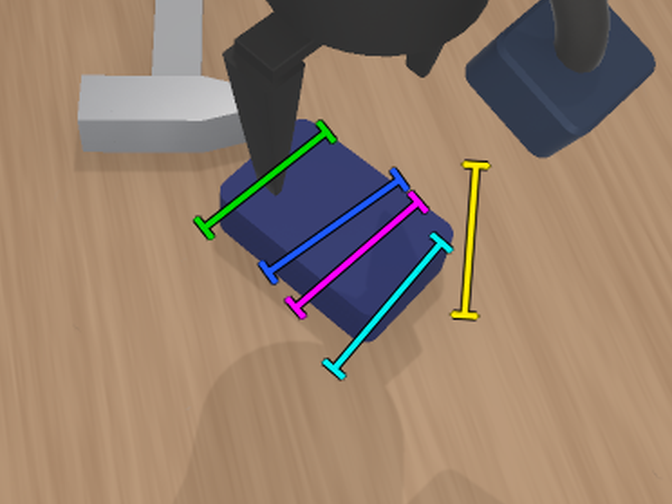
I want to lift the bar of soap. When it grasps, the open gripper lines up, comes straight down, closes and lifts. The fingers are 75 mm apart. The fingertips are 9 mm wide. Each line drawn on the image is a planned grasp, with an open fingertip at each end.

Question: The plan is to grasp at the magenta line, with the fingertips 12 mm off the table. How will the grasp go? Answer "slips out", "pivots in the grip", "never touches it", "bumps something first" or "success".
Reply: success
